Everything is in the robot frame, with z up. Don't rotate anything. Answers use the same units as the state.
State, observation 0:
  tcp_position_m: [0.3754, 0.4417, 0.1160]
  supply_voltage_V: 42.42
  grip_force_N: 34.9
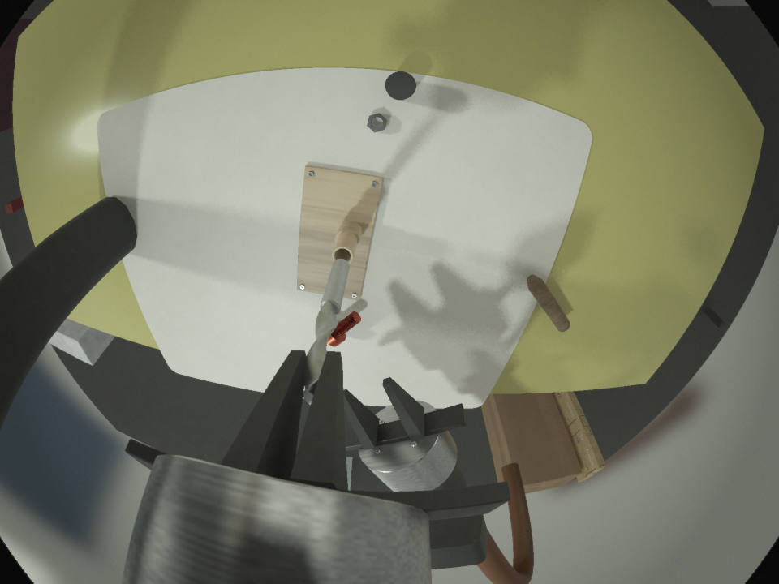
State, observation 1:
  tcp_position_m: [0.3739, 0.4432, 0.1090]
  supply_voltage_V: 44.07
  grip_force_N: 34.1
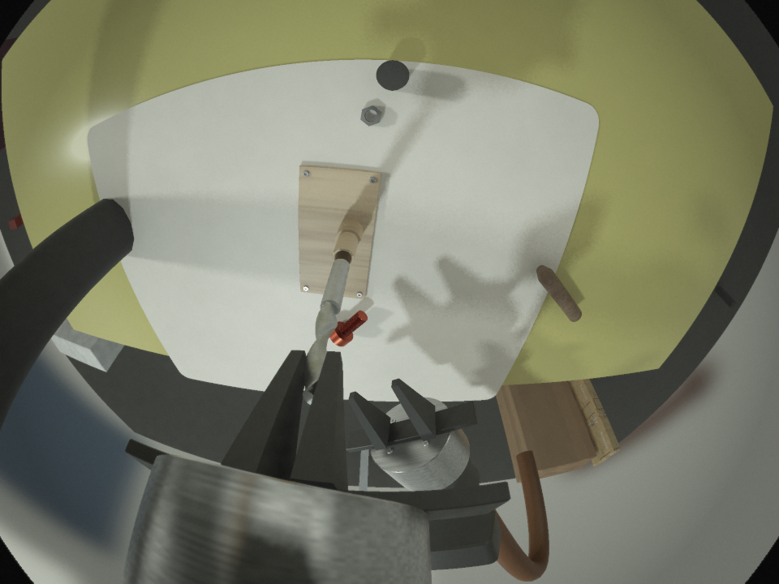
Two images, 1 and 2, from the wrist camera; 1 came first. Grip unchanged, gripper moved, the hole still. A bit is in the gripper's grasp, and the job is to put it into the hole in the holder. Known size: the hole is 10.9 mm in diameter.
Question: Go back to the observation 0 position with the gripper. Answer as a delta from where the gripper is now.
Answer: [0.0015, -0.0015, 0.0070]
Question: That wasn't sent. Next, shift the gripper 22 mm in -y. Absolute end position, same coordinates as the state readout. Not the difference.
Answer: [0.3739, 0.4212, 0.1090]
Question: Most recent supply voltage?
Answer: 44.07 V
